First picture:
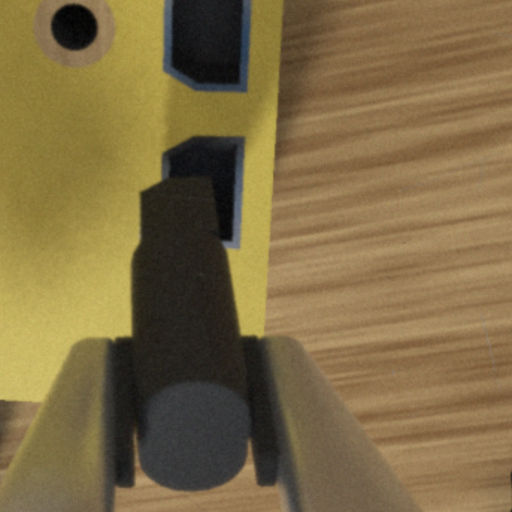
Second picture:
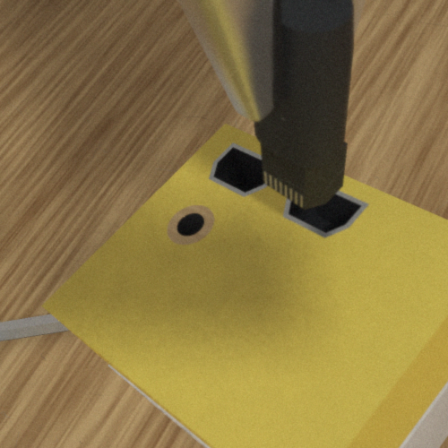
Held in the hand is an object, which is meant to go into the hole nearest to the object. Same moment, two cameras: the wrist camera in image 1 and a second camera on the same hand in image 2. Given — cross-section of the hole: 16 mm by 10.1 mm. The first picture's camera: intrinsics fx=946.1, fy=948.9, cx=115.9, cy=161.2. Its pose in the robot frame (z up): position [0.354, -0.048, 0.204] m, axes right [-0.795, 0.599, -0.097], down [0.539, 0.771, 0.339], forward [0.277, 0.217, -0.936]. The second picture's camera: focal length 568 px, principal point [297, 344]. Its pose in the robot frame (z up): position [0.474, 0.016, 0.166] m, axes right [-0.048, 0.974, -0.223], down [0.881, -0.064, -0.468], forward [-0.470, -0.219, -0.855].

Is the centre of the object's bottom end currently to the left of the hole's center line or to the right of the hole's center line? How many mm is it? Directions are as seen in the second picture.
Left, 2.9 mm

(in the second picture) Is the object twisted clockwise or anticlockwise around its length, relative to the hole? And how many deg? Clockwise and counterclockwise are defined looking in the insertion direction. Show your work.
Across its tip, its midline runs from [270, 164] to [328, 201]
Matched to the hole, that would run from [270, 164] to [328, 201]
So it's rolled about 0°
Answer: 0°

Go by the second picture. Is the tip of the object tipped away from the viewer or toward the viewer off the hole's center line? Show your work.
If it were straight, the object would be seen about 46° from end-on
It's seen about 41° from end-on
Its tail end leans 46 - 41 = 5° toward the viewer, so its tip points away from the viewer
Answer: Away

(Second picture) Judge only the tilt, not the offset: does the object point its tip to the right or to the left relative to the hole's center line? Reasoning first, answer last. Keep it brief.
Tip at [298, 182]
30 mm back along its center line: [299, 53]
If it were straight, that would be at [257, 50]
The difference has a component of 38.7 px to the right
At about 6.27 px/mm, that's 38.7 / 6.27 = 6.2 mm
Its tail end leans asin(6.2 / 30) = 12° that way, so its tip points to the left
Answer: Left

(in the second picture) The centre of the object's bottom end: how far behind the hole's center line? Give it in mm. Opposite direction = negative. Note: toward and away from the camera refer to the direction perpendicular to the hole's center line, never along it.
-2.3
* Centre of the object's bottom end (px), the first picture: [174, 222]
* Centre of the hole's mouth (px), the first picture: [201, 192]
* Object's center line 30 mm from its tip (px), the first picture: [187, 377]
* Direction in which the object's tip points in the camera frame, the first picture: [0.00, -0.53, 0.85]
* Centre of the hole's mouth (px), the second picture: [320, 208]
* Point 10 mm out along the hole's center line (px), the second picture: [311, 176]
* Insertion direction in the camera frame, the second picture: [0.22, 0.47, 0.86]
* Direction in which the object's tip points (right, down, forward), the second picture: [0.00, 0.43, 0.90]
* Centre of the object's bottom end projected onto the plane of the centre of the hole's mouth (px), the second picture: [310, 219]
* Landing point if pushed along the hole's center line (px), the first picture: [177, 191]

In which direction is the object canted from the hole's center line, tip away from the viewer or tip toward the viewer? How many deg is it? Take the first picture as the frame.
Toward, 12°

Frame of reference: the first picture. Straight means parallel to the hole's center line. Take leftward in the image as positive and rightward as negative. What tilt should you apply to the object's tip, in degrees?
-6°
